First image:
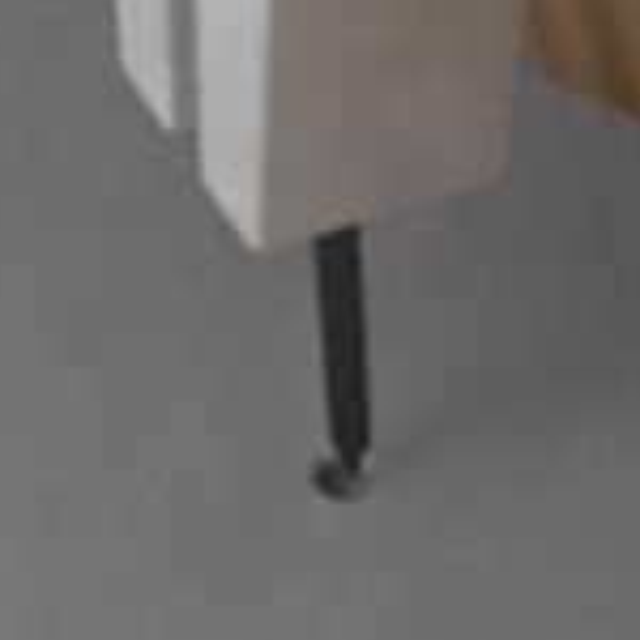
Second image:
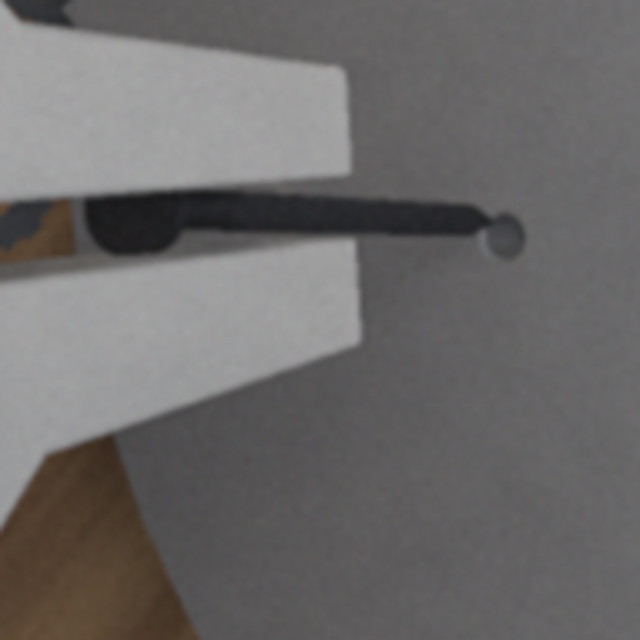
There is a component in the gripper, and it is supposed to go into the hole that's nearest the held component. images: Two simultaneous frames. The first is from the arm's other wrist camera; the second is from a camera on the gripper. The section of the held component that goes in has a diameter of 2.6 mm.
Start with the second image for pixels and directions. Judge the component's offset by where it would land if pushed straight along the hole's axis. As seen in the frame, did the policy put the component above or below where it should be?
Above
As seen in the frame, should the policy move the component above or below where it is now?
Below
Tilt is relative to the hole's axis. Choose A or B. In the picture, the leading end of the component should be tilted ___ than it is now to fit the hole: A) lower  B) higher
B
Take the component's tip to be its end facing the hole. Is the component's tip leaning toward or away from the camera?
It's leaning away from the camera.
